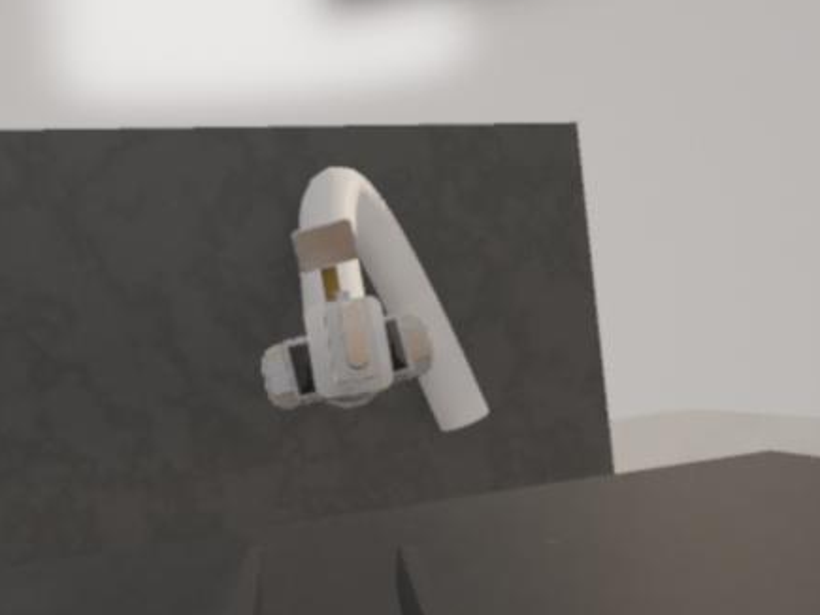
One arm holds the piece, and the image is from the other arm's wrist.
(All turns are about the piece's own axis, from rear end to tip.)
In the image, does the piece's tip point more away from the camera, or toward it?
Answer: toward
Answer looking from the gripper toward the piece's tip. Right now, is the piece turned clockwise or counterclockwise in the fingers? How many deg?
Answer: 5° counterclockwise
